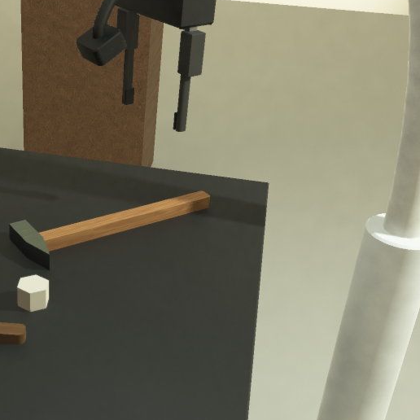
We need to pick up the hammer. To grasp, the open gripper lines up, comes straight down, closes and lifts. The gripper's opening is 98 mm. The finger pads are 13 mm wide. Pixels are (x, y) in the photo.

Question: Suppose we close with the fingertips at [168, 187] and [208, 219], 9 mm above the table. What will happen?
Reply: It swings in the fingers, since they grip too far from its center of mass.
